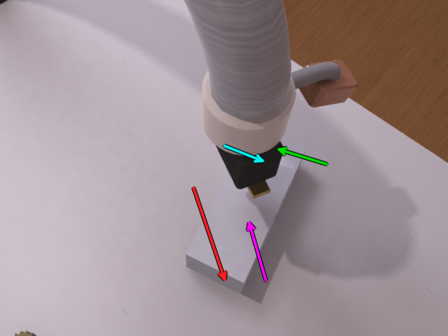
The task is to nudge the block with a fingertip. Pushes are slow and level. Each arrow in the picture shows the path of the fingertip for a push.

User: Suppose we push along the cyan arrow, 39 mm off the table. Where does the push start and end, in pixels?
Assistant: From (224, 145) to (262, 160)

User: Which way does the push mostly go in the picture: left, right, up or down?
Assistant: right

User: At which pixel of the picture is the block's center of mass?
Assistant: (247, 206)

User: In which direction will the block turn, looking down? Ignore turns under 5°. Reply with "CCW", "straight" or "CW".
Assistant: CW
